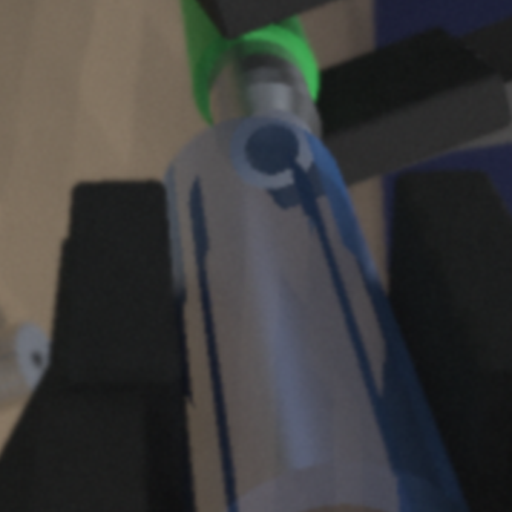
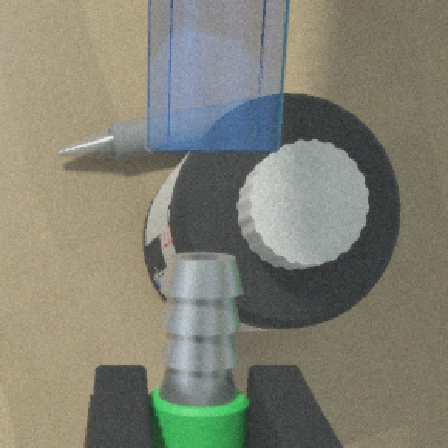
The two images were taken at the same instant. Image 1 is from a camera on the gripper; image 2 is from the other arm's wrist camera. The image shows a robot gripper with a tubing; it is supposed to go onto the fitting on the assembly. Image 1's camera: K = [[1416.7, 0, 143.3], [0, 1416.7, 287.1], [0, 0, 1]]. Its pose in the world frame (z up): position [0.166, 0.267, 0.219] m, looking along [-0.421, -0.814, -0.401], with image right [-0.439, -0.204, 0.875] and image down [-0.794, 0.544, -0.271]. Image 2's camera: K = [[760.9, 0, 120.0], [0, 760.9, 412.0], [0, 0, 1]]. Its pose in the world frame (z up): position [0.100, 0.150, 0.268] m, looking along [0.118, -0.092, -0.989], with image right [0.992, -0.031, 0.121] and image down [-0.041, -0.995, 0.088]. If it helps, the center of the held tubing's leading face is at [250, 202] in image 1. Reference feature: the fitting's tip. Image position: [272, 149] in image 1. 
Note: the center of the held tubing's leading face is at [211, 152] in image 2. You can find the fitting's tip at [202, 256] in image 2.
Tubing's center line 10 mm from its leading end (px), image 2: [216, 52]
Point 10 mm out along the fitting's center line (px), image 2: [205, 162]
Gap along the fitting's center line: 11 mm
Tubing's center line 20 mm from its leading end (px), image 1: [277, 323]
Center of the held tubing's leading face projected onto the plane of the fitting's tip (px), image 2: [208, 253]
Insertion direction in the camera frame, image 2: [0.00, 0.94, 0.33]
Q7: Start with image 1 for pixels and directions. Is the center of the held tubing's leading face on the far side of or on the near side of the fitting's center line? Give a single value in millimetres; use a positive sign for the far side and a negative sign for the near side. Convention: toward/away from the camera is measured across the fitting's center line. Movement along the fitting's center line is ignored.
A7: -1
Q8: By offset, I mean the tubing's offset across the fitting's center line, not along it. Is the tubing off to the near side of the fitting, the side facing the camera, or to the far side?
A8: near
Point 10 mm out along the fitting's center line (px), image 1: [284, 196]
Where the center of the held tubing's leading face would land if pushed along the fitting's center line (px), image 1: [240, 149]
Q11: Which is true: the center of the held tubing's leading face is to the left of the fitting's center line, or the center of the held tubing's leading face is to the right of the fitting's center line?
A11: Left
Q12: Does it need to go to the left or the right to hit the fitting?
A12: right
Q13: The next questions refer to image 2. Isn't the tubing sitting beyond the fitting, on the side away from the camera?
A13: Yes
